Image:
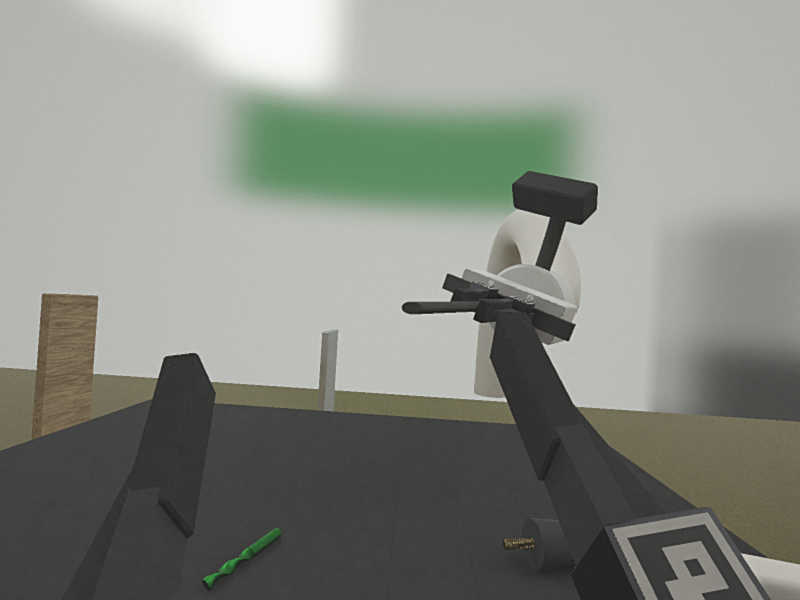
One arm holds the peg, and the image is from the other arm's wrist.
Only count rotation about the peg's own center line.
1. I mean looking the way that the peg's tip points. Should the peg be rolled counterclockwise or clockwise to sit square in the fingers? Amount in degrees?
Counterclockwise, 19°
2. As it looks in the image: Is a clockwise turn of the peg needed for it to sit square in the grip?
Yes
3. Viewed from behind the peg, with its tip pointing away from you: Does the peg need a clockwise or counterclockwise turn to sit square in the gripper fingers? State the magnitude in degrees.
Counterclockwise, 19°
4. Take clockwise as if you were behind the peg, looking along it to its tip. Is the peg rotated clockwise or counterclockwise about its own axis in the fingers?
Clockwise
